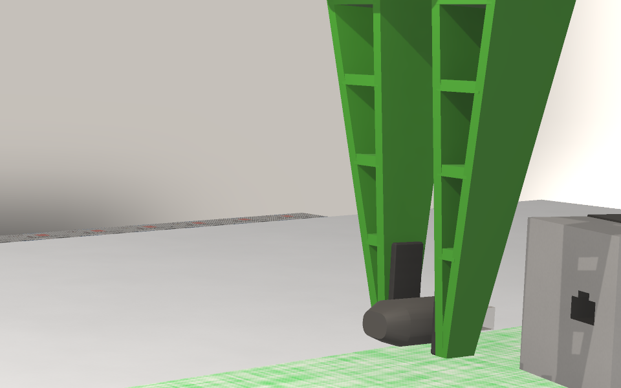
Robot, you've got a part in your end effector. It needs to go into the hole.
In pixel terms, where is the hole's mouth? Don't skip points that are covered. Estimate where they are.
x=582, y=310
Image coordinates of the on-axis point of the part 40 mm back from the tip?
x=379, y=324
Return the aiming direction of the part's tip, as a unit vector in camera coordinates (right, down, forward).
[0.79, -0.01, 0.62]
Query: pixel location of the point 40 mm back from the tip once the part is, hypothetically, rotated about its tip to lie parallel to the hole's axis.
x=362, y=321
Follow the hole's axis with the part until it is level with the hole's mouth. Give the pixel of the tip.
x=580, y=309
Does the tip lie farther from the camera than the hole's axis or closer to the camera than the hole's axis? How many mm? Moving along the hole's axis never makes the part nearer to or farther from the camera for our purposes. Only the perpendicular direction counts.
Farther, 1.0 mm
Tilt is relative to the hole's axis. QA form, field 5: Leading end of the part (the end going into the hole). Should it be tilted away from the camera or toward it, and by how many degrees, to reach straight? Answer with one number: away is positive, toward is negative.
-13°
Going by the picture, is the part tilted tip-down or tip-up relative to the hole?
tip-up
